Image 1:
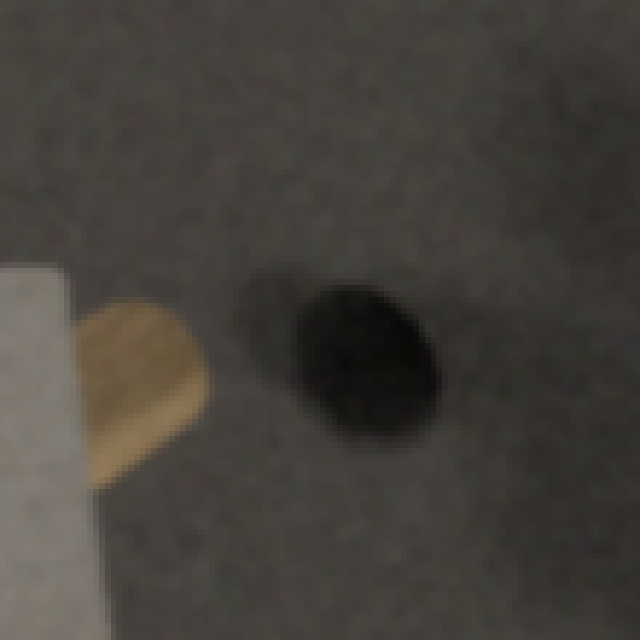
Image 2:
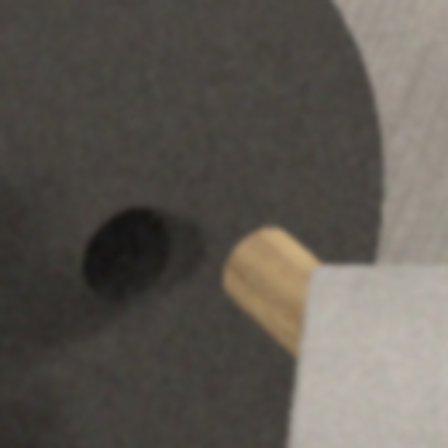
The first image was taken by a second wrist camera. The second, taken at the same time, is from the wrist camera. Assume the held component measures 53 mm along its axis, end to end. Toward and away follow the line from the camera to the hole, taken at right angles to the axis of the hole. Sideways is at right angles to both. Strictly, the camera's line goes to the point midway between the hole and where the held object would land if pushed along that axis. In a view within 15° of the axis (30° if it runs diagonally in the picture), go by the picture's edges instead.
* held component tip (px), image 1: (146, 367)
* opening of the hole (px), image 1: (361, 367)
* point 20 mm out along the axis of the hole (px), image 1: (126, 572)
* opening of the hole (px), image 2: (130, 257)
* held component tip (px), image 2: (259, 266)
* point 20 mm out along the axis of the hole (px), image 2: (270, 374)
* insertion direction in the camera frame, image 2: [-0.58, -0.28, 0.77]
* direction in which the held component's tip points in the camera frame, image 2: [-0.58, -0.35, 0.74]
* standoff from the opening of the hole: 6 mm
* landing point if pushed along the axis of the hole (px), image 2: (218, 234)
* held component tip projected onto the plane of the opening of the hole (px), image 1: (215, 311)

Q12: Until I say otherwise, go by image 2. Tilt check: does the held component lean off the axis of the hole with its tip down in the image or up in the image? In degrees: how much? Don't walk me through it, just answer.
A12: up, 3 degrees

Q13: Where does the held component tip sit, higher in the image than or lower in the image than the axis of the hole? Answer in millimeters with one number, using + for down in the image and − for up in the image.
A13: -5

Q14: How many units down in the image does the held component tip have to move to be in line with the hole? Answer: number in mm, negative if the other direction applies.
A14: 5

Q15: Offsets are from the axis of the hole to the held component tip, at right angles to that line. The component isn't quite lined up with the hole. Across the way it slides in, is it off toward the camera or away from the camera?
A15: away

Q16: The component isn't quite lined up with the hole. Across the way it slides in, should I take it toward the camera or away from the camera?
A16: toward

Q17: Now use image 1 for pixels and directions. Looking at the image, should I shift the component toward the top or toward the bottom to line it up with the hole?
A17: Shift it toward the bottom of the image.

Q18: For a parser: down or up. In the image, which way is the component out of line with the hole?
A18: up
